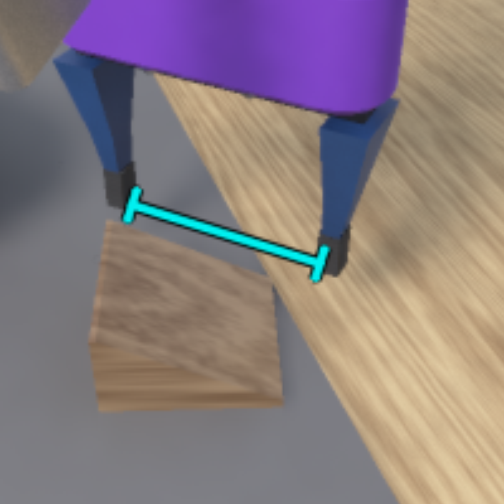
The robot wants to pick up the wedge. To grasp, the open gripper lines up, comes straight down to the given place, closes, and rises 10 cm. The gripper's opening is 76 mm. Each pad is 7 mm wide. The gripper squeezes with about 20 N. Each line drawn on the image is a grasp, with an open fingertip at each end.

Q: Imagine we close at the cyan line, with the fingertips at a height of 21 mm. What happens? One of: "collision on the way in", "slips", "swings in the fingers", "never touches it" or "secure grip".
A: never touches it
